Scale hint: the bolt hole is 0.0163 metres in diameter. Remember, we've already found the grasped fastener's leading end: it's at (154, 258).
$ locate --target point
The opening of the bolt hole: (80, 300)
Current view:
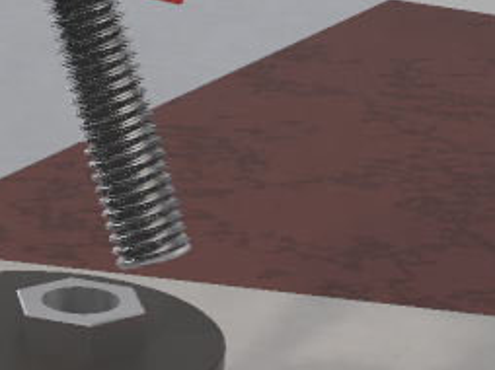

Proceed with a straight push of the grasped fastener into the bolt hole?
Not yet. Swing the grasped fastener's rear end 18° to the right and 10° nearer to the camera, pivoting on its lower end. Shift the grasped fastener 14.6 mm to the left and 6.4 mm further from the camera. Then guide it straight in.
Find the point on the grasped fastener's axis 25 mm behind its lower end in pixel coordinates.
(120, 138)
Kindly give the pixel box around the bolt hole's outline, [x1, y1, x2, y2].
[41, 286, 120, 314]
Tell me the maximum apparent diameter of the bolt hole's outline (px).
79
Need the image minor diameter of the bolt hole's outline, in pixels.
27
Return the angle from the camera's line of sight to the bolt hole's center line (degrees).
70
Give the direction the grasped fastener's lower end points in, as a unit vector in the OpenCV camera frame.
[0.24, 0.94, 0.25]
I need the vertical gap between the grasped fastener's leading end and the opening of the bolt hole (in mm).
12.1
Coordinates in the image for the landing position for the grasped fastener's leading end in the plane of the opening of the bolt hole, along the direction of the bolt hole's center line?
(152, 314)
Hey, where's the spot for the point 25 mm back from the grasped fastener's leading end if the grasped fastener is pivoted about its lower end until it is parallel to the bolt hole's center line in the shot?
(160, 138)
